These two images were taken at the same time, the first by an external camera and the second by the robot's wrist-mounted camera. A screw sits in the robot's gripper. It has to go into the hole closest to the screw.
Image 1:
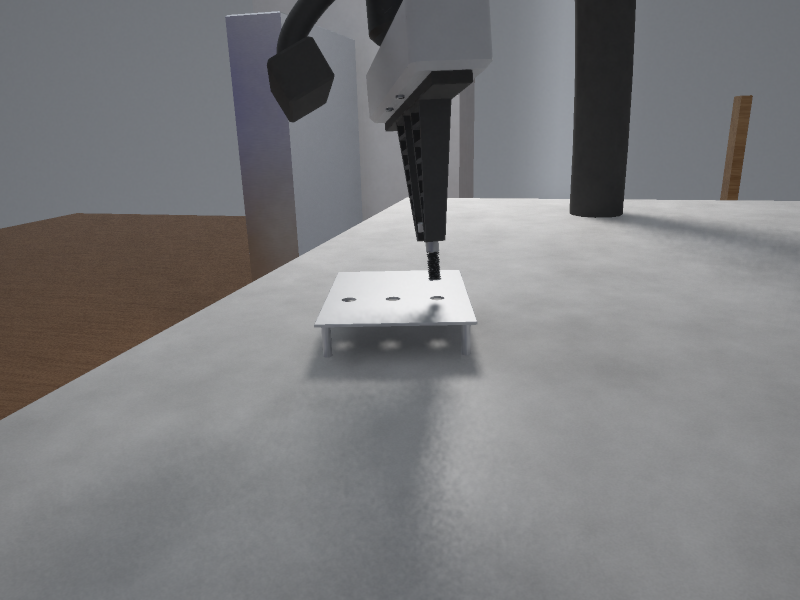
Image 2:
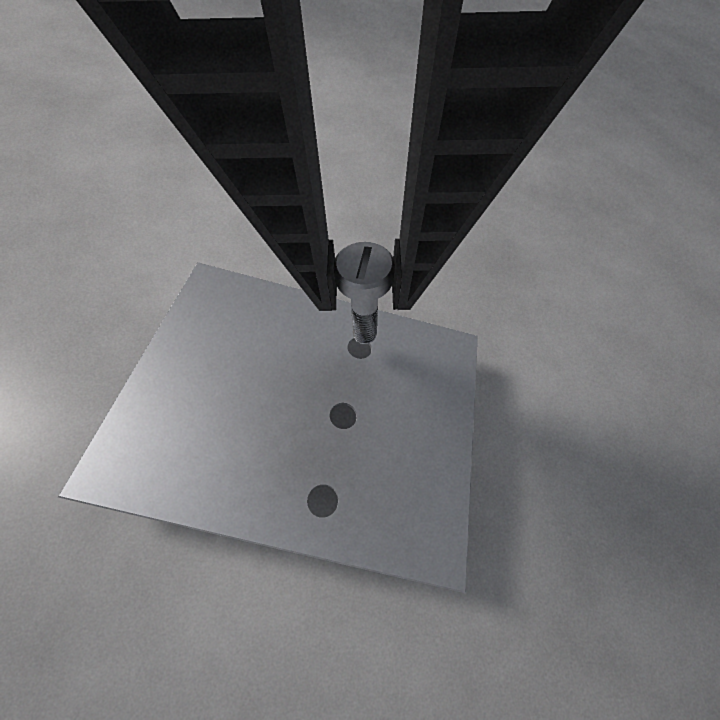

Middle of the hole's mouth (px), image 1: (437, 298)
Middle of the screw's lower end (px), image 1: (434, 279)
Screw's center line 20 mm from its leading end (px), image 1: (432, 246)
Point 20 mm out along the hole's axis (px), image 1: (437, 265)
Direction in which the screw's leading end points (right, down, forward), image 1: [0.08, 0.99, 0.14]
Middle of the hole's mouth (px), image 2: (359, 347)
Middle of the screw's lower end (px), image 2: (364, 334)
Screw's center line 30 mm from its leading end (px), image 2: (364, 274)
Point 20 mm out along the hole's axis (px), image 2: (369, 315)
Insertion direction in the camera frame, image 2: [-0.15, 0.47, 0.87]
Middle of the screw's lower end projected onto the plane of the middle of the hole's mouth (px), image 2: (359, 351)
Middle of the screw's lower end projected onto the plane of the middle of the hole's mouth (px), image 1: (435, 298)

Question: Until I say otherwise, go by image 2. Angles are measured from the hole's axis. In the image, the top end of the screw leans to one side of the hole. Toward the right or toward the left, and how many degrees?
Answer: Toward the left, 9°

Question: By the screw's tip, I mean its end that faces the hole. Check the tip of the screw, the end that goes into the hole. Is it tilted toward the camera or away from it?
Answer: Away from it

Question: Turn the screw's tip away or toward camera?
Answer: toward

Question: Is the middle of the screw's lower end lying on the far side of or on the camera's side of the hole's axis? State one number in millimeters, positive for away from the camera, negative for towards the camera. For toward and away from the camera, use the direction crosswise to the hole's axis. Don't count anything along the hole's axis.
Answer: -1.3

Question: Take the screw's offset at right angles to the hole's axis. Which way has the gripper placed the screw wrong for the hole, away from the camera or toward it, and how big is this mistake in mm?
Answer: Toward the camera, 1.3 mm.

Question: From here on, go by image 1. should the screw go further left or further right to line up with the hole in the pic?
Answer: further right
